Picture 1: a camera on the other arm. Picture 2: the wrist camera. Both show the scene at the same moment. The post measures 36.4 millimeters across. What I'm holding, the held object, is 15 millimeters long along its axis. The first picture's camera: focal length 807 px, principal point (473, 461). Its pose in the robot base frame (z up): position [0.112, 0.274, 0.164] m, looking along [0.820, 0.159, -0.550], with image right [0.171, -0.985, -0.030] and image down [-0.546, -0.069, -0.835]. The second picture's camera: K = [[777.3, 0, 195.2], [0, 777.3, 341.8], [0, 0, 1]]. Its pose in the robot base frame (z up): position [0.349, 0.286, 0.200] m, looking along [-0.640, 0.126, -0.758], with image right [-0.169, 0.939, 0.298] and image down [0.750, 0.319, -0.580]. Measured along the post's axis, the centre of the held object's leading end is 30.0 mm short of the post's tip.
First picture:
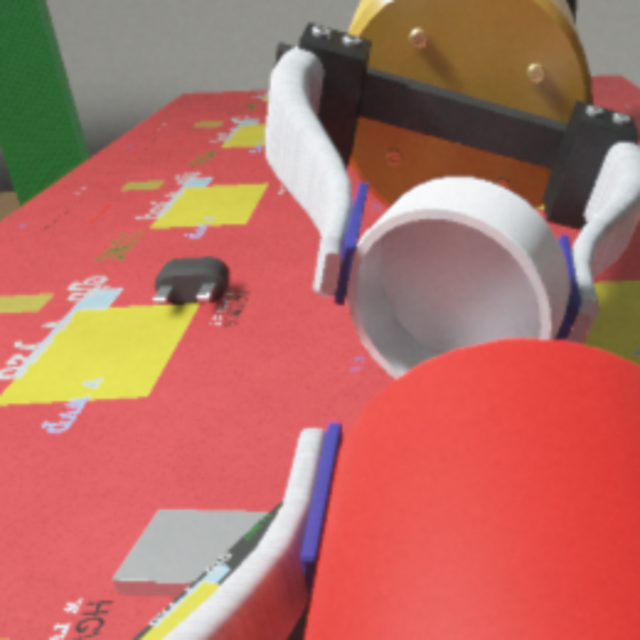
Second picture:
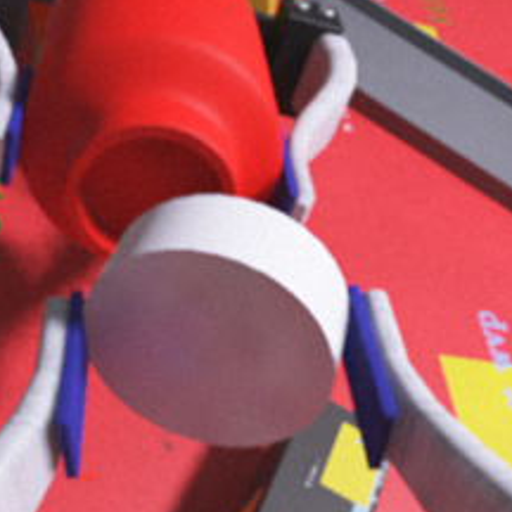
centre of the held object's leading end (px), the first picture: (445, 313)
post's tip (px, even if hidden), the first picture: (517, 425)
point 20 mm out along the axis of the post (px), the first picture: (513, 357)
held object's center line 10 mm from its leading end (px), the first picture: (461, 290)
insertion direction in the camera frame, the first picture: [0.00, 0.68, -0.74]
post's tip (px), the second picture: (151, 203)
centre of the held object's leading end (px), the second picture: (226, 300)
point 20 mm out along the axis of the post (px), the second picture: (151, 265)
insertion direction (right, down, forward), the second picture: [-0.04, -0.69, 0.72]
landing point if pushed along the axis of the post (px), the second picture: (216, 204)
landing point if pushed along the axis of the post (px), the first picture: (441, 410)

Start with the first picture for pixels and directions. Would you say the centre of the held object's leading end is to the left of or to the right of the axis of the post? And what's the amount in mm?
13 mm left

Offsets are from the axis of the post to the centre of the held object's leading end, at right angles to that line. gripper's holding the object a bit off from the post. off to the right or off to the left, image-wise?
to the left

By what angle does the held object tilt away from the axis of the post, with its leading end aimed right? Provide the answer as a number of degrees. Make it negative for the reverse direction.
-17

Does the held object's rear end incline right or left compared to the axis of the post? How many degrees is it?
17° right

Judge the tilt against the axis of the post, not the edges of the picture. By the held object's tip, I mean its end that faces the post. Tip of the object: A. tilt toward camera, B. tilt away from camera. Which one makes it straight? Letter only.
B

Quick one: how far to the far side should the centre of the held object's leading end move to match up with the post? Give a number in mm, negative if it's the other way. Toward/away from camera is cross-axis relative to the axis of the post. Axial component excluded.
3

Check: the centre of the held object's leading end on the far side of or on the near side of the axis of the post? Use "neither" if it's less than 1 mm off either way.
near side

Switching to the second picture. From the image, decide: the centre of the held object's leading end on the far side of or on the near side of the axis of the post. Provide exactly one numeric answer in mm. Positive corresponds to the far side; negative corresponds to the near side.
1

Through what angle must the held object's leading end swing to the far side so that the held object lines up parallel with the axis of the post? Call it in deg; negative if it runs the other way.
-2

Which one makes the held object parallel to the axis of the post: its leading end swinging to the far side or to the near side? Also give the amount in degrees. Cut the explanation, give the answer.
2° to the near side
